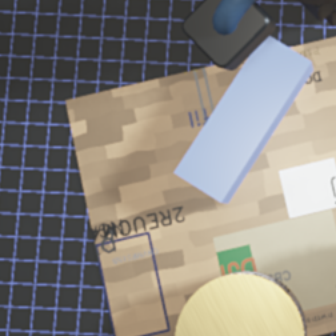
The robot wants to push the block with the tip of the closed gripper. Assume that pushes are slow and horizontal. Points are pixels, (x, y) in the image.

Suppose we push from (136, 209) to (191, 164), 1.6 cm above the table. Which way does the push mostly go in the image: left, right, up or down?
right

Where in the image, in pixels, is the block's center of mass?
(246, 119)

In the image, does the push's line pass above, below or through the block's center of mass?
Through it

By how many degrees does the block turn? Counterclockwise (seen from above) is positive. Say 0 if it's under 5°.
0
